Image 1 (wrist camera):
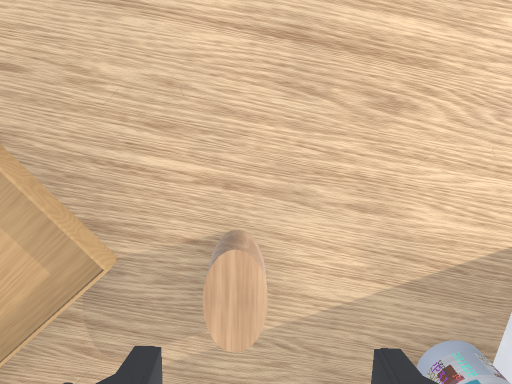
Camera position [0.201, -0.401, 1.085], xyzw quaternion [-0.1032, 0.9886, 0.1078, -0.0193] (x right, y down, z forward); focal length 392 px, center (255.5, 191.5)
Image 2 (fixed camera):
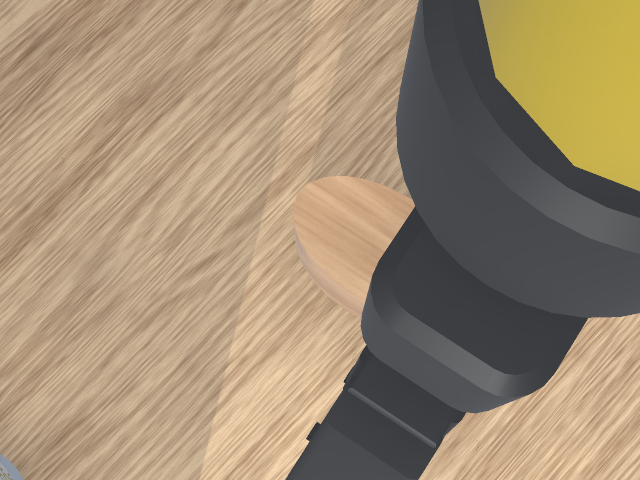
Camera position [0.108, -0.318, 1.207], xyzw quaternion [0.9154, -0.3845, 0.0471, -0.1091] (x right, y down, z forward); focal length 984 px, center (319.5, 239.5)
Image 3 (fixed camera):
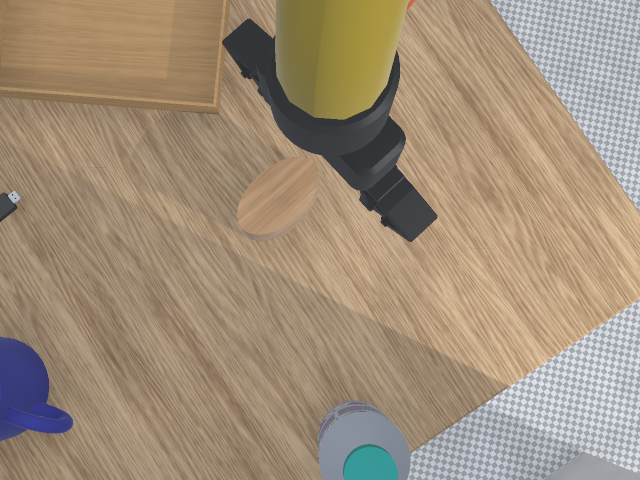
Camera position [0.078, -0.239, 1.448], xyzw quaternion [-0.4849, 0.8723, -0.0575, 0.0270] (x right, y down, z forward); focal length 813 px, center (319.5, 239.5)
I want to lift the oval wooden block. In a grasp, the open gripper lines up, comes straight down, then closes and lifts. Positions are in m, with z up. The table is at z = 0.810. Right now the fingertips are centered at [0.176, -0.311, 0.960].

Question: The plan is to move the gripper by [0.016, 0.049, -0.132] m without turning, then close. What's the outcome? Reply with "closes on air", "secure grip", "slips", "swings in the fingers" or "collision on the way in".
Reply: secure grip
